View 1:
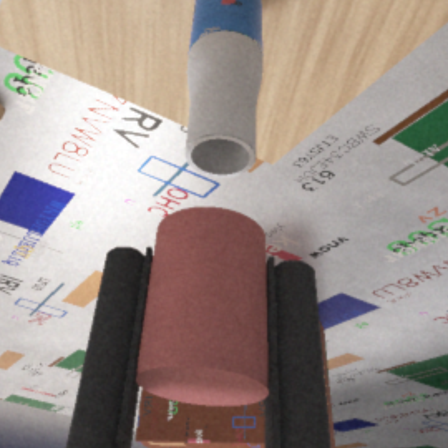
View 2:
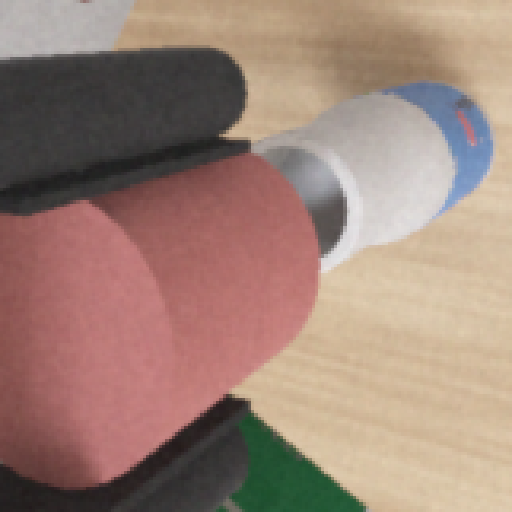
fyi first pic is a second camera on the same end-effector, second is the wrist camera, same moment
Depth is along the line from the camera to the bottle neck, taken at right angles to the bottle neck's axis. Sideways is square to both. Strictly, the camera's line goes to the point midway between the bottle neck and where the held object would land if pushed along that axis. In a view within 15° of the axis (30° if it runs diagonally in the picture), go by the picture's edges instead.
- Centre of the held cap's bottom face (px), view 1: [210, 234]
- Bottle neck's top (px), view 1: [220, 157]
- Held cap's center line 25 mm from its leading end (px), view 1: [202, 362]
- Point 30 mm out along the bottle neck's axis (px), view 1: [213, 279]
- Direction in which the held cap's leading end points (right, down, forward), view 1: [0.10, -0.73, 0.68]
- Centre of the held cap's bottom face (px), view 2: [212, 251]
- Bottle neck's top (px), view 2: [289, 205]
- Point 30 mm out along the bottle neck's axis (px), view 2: [164, 262]
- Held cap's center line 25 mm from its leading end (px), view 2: [70, 319]
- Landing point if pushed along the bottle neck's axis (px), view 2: [290, 215]
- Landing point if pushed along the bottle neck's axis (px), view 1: [215, 157]
